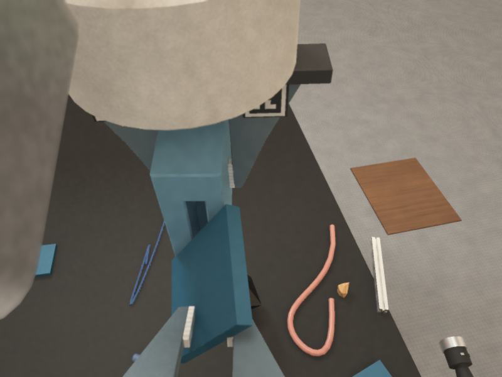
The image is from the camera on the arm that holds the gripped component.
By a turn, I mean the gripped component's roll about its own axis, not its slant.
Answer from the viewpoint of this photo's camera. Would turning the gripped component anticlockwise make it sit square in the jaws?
yes
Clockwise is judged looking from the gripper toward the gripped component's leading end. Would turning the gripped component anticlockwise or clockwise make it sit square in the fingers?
anticlockwise
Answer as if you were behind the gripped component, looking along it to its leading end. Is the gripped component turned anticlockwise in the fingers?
no
